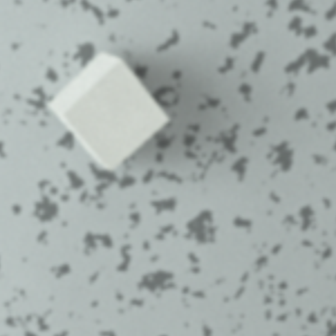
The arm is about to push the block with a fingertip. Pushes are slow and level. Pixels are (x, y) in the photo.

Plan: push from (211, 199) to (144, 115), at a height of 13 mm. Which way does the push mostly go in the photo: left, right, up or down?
up

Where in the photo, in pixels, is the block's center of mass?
(106, 111)

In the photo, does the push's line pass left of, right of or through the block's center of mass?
Right of it

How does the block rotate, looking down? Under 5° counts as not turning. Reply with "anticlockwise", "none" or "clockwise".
anticlockwise
